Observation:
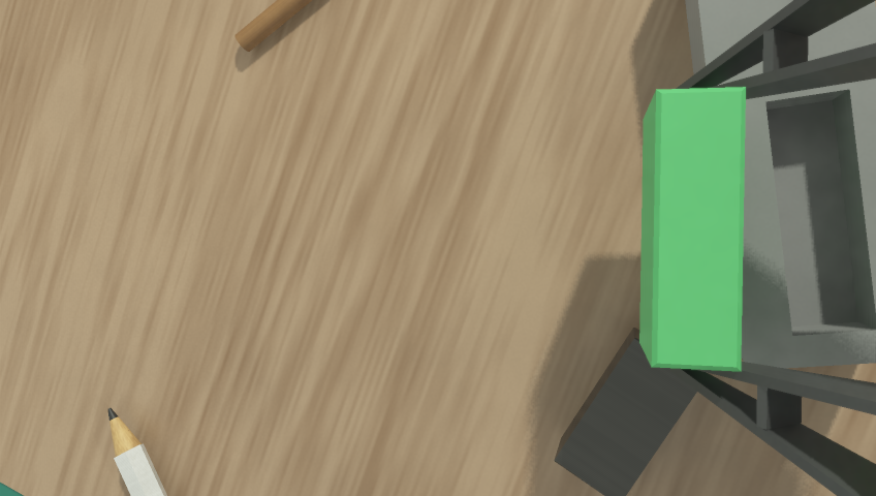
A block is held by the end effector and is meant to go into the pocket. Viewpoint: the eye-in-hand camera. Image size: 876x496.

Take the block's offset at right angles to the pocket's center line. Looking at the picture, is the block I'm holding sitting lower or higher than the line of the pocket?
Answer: lower
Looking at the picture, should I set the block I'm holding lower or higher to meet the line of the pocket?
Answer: higher
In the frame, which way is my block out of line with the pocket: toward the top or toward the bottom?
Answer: bottom
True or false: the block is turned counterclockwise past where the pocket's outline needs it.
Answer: False
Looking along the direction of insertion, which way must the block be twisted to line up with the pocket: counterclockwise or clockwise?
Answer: counterclockwise
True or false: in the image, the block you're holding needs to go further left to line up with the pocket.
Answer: False
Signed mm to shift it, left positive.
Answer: -29 mm
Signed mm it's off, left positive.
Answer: 29 mm
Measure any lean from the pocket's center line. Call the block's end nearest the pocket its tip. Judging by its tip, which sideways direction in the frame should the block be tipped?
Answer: Right
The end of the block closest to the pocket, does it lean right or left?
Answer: It leans left.
